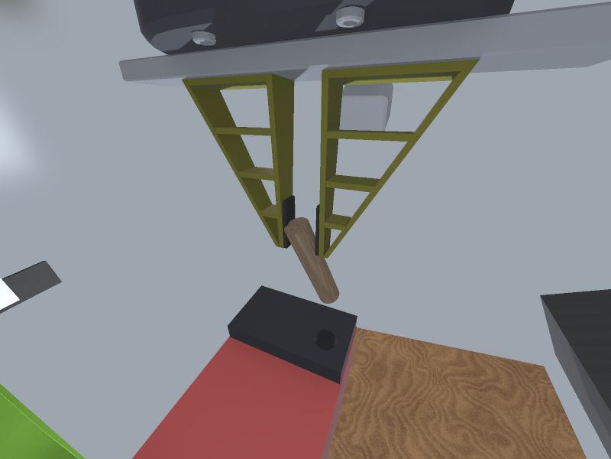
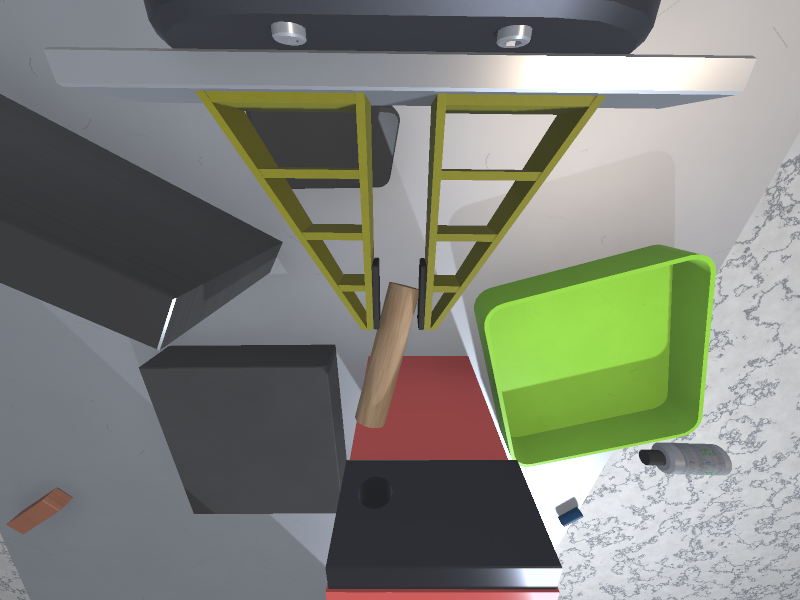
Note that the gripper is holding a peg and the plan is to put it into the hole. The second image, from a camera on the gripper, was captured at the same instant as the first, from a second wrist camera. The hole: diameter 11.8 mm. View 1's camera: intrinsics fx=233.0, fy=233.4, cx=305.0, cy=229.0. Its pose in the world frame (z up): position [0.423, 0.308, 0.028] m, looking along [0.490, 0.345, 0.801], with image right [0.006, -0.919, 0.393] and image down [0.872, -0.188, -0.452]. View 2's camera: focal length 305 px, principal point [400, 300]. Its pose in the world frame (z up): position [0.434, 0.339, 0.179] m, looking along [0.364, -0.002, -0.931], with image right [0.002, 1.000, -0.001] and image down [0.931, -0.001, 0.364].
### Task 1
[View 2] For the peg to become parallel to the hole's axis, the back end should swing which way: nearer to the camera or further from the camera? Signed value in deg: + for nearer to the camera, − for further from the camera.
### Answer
14
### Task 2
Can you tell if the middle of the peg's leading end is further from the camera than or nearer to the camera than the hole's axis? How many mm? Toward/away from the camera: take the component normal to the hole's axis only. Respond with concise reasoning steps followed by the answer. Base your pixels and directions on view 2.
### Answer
View 2: tip at [370, 419], hole at [375, 491]
View 1: tip at [329, 294], hole at [325, 339]
Let g be the gap along the axis, d the offset away from view 2's camera, and s the offset to the right in view 2
s ≈ -0.6 mm
In view 2 it looks 19.0 mm out along the axis: 0.6 g + 0.8 d = 19.0
In view 1 it looks 19.0 mm out along the axis: 0.58 g - 0.8 d + 0.13 s = 19.0
Solving: g = 32.3 mm, d = -0.5 mm
=> 0.5 mm nearer
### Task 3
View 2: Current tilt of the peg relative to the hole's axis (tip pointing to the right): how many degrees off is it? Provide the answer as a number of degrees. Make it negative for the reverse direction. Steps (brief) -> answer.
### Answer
Tip at [370, 419]
30 mm back along its center line: [394, 326]
If it were straight, that would be at [366, 332]
The difference has a component of 29.7 px to the right
At about 3.51 px/mm, that's 29.7 / 3.51 = 8.5 mm
Its back end leans asin(8.5 / 30) = 16° that way, so its tip points to the left
=> -16
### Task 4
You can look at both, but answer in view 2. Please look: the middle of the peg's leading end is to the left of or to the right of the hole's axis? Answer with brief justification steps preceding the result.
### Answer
Tip at [370, 419], hole at [375, 491]
Gap along the axis ≈ 32.3 mm
Pushed straight in, it lands at [373, 492]
Its miss has a component of 1.7 px to the left
Scale that way ≈ 2.91 px/mm
Offset = 1.7 / 2.91 = 0.6 mm
=> left
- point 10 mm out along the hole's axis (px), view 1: [326, 326]
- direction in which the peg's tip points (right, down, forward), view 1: [0.34, 0.74, 0.58]
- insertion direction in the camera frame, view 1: [0.01, 0.87, 0.49]
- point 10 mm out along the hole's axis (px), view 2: [374, 471]
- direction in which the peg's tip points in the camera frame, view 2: [-0.25, 0.96, 0.10]
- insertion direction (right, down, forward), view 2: [0.00, 0.93, 0.36]
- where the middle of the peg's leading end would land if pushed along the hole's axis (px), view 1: [326, 339]
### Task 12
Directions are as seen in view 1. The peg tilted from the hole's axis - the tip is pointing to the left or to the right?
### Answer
right
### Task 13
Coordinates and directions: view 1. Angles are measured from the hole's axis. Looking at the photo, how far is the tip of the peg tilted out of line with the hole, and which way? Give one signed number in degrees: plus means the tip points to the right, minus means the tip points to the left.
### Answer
18°
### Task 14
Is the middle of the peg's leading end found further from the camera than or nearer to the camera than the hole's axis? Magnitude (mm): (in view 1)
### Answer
0.2 mm further
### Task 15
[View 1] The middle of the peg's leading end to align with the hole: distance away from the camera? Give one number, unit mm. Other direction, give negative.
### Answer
-0.2
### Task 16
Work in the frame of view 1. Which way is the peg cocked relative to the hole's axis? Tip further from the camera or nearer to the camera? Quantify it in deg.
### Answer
11 degrees further
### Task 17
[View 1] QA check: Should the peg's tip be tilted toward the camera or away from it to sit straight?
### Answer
The tip should be tilted 11° toward the camera.
